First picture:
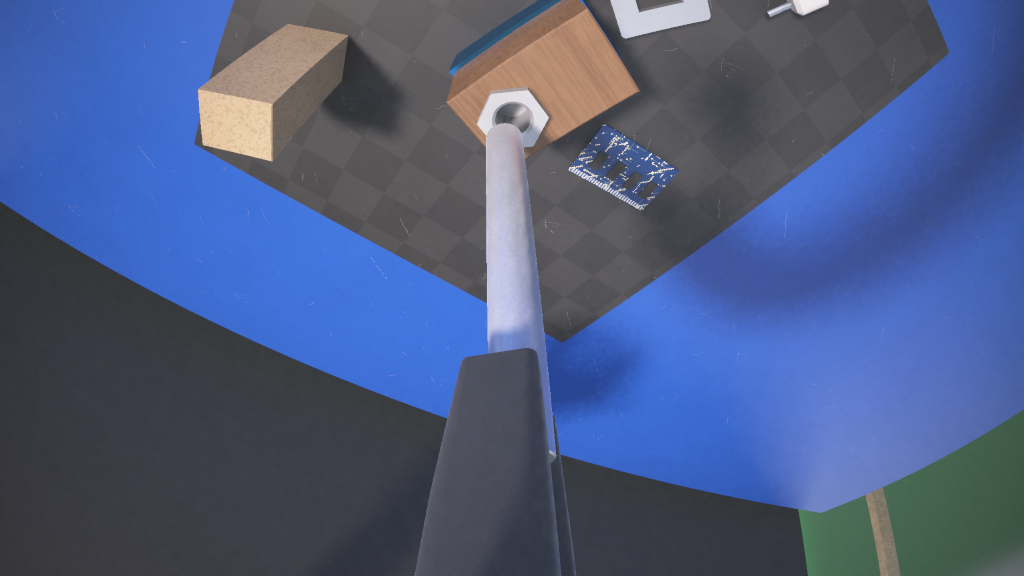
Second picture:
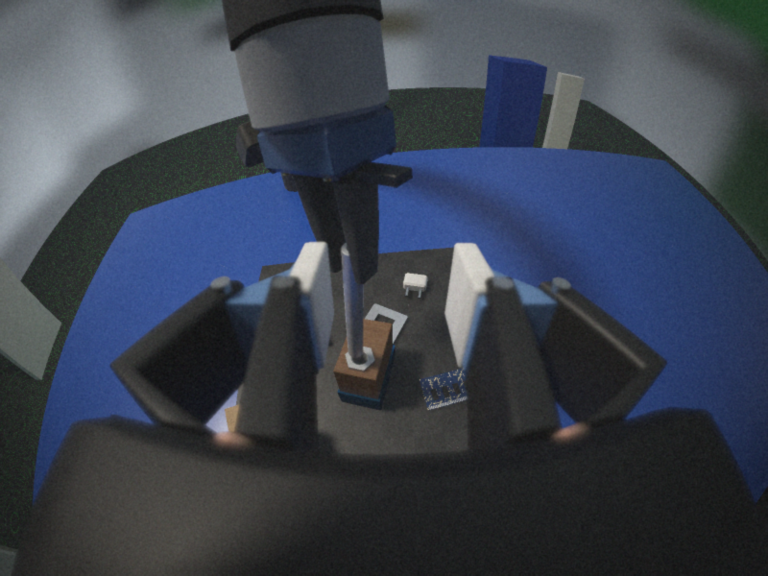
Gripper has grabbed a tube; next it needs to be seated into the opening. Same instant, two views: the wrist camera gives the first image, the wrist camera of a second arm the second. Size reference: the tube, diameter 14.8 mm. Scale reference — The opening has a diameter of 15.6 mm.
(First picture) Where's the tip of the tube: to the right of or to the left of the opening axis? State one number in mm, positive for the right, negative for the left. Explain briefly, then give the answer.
Tip at (504, 138), opening at (512, 120)
Gap along the axis ≈ 16.5 mm
Pushed straight in, it lands at (504, 122)
Its miss has a component of 9.0 px to the left
Scale that way ≈ 2.29 px/mm
Offset = 9.0 / 2.29 = 3.9 mm
Answer: -3.9
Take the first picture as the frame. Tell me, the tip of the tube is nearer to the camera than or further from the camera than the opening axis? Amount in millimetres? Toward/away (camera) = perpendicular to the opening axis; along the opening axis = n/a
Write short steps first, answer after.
The first picture: tip at (504, 138), opening at (512, 120)
The second picture: tip at (355, 351), opening at (359, 357)
Let g be the gap along the axis, d the offset away from the first picture's camera, and s the offset to the right in the first picture
s ≈ -3.9 mm
In the first picture it looks 7.2 mm out along the axis: 0.4 g + 0.92 d + 0.02 s = 7.2
In the second picture it looks 6.6 mm out along the axis: 0.54 g - 0.71 d + 0.44 s = 6.6
Solving: g = 16.4 mm, d = 0.8 mm
Answer: further, 0.8 mm
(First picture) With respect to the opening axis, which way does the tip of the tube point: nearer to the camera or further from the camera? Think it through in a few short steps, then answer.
Tip at (504, 138)
50 mm back along its center line: (509, 218)
If it were straight, that would be at (505, 206)
The difference has a component of 13.1 px further from the camera
At about 2.54 px/mm, that's 13.1 / 2.54 = 5.2 mm
Its back end leans asin(5.2 / 50) = 6° that way, so its tip points nearer to the camera
Answer: nearer
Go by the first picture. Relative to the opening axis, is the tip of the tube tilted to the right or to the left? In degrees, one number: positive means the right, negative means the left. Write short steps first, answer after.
Tip at (504, 138)
50 mm back along its center line: (509, 218)
If it were straight, that would be at (505, 206)
The difference has a component of 3.0 px to the right
At about 3.1 px/mm, that's 3.0 / 3.1 = 1.0 mm
Its back end leans asin(1.0 / 50) = 1° that way, so its tip points to the left
Answer: -1
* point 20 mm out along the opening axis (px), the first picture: (514, 140)
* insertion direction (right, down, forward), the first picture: [-0.02, -0.69, 0.72]
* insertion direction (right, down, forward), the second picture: [0.03, 0.71, 0.70]
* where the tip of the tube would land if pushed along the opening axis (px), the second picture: (357, 360)
